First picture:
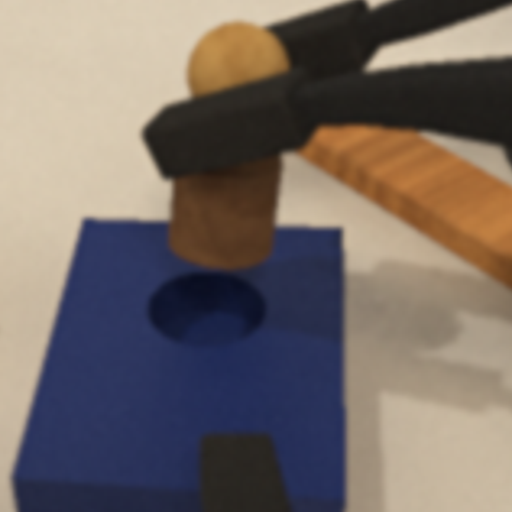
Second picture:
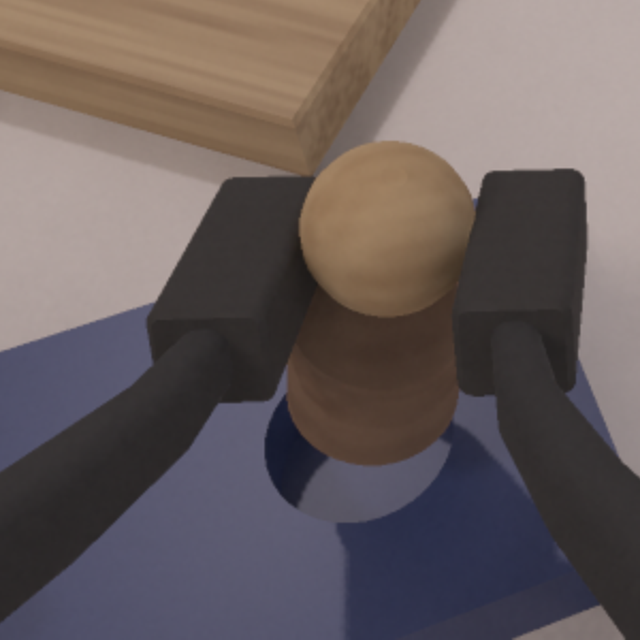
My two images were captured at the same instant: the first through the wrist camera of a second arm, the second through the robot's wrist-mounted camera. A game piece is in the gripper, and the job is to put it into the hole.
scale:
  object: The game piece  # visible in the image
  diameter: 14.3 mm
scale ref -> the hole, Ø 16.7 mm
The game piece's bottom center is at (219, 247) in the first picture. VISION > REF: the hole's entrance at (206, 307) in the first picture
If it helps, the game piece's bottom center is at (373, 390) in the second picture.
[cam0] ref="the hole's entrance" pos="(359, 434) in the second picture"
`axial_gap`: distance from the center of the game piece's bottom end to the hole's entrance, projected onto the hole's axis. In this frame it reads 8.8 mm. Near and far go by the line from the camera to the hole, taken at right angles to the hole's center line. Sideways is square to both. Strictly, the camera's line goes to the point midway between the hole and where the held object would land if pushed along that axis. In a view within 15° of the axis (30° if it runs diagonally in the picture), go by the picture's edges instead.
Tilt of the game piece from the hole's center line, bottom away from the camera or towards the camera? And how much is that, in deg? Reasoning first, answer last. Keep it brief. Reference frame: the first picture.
Bottom at (219, 247)
30 mm back along its center line: (242, 26)
If it were straight, that would be at (221, 43)
The difference has a component of 21.0 px away from the camera
At about 3.81 px/mm, that's 21.0 / 3.81 = 5.5 mm
Its upper end leans asin(5.5 / 30) = 11° that way, so its bottom points towards the camera
So: towards, 11 degrees
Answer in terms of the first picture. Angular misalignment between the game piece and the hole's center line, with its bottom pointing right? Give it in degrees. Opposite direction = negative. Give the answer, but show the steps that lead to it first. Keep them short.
Bottom at (219, 247)
30 mm back along its center line: (242, 26)
If it were straight, that would be at (221, 43)
The difference has a component of 21.9 px right
At about 8.31 px/mm, that's 21.9 / 8.31 = 2.6 mm
Its upper end leans asin(2.6 / 30) = 5° that way, so its bottom points left
So: -5
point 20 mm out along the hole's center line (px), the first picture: (206, 187)
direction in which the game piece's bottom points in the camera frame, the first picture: [-0.06, 0.85, 0.52]
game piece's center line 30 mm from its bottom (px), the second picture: (393, 180)
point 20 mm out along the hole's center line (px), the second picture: (317, 312)
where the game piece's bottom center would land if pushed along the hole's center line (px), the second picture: (389, 440)
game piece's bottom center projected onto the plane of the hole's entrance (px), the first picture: (219, 298)
